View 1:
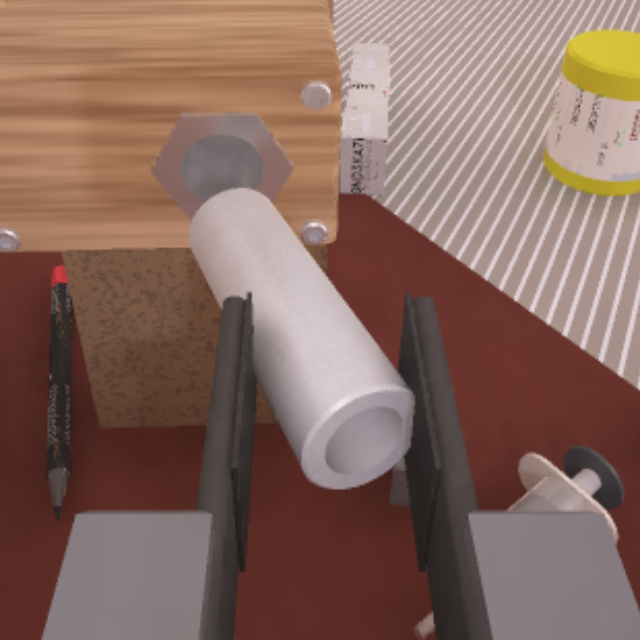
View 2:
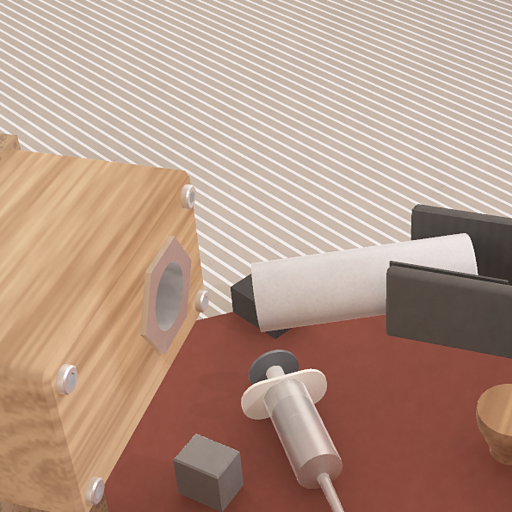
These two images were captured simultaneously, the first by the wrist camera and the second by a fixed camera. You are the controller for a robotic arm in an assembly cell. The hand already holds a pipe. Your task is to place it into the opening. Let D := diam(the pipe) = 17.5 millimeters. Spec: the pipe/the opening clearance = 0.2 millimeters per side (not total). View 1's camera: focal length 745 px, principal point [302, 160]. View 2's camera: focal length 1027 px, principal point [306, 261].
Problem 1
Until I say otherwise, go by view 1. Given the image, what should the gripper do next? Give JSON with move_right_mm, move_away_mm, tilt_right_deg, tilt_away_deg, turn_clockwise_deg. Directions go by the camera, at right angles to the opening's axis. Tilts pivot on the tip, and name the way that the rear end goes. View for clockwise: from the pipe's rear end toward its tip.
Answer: {"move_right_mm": -3.1, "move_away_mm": 1.5, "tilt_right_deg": -20, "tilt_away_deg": 7, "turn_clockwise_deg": 0}
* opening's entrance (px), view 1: [222, 170]
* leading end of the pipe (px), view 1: [233, 229]
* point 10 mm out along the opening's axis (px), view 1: [220, 197]
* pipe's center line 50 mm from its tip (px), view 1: [349, 416]
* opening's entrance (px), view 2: [169, 296]
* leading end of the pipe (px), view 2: [256, 297]
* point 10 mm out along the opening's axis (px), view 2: [206, 301]
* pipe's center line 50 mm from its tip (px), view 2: [453, 269]
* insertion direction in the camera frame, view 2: [-0.96, -0.14, 0.24]
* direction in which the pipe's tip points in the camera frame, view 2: [-0.99, 0.14, 0.01]
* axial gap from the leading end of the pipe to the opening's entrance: 0.022 m
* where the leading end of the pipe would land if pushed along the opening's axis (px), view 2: [174, 284]
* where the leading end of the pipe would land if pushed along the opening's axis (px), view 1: [237, 165]
